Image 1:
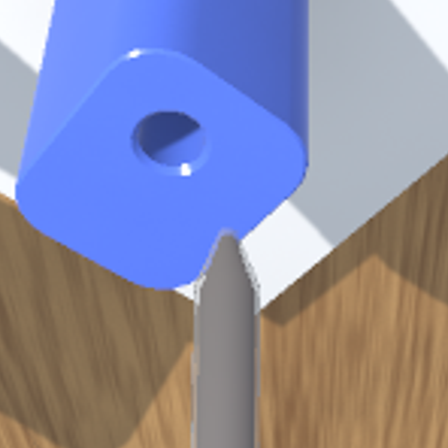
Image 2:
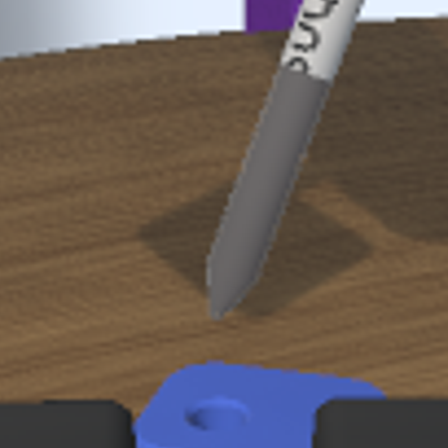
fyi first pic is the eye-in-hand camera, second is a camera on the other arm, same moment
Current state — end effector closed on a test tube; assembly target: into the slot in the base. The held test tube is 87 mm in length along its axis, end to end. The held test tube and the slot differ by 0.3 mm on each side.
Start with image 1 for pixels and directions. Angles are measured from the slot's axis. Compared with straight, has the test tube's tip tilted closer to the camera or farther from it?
Closer to the camera.
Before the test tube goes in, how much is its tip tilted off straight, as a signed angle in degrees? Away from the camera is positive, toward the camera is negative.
-22°
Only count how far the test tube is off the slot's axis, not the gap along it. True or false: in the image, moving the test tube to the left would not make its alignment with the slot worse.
True
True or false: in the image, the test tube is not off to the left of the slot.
True
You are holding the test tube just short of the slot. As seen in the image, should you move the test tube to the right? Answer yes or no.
No
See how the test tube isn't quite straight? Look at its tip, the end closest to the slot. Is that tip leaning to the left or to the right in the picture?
Left
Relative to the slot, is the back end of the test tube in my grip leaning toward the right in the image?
Yes
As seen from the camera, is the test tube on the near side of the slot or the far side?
far
